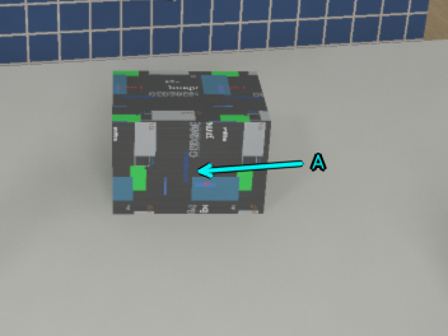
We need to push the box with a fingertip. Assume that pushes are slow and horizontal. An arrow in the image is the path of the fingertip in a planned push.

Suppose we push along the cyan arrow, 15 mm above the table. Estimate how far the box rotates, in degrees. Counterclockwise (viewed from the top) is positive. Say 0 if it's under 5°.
-8
